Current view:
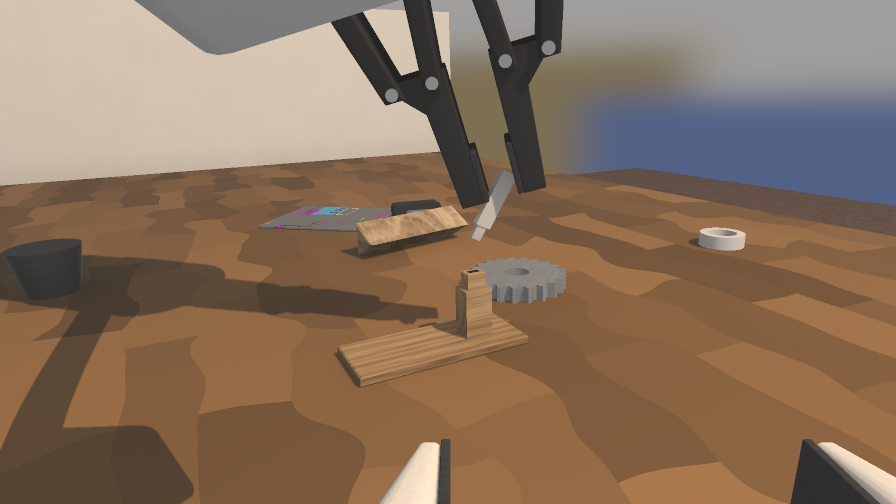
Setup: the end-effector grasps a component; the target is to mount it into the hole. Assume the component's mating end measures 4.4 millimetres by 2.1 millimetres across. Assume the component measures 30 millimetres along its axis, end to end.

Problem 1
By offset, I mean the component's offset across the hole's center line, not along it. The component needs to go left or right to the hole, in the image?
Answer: Left

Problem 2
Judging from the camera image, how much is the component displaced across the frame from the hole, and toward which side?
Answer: 0.9 mm toward the right

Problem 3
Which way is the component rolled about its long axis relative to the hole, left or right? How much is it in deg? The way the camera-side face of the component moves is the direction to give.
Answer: Hard to tell from this view: probably between 35° left and 9° right. A closer look or another angle would help.

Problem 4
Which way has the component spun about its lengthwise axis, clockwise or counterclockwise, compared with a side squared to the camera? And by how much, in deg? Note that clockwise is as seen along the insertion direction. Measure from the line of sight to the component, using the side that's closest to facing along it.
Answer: Can't tell exactly from this view: somewhere between 0° and 44° counterclockwise. A closer look or another angle would help.

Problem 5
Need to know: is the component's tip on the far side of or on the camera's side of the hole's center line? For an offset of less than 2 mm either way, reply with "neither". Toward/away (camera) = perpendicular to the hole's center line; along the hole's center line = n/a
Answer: Camera's side

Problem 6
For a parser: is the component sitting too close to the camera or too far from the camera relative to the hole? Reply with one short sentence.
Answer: It is too close to the camera.

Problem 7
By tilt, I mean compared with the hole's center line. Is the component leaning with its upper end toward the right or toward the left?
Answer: Its upper end is leaning toward the right.

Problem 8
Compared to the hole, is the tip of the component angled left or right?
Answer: Left.

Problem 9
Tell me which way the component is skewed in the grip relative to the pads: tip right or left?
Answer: Left

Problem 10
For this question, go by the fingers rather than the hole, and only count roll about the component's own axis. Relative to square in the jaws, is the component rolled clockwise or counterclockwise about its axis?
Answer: Counterclockwise

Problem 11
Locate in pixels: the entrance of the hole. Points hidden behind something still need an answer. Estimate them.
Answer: [473, 271]

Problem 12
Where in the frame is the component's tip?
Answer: [474, 238]

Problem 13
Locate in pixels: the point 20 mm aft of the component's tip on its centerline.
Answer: [497, 195]

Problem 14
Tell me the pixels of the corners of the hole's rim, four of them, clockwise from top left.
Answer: [466, 271], [476, 269], [479, 271], [469, 273]

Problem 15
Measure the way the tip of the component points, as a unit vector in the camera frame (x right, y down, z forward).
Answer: [-0.44, 0.87, 0.21]

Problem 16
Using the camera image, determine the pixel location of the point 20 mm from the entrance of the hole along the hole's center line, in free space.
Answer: [472, 225]

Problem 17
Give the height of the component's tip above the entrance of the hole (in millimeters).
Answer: 15.6

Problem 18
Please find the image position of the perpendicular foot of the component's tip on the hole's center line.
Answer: [472, 235]

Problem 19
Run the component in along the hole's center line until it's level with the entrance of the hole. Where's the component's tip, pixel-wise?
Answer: [475, 274]

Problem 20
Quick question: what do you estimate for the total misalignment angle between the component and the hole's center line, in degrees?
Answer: 28
